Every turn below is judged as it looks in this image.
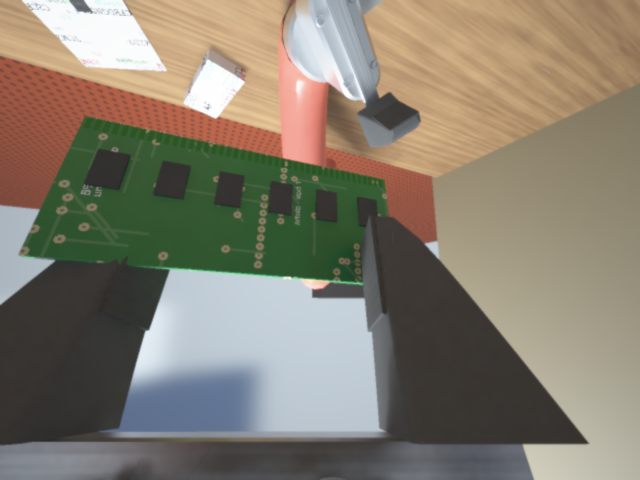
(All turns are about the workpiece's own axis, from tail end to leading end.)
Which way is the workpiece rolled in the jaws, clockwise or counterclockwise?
Clockwise
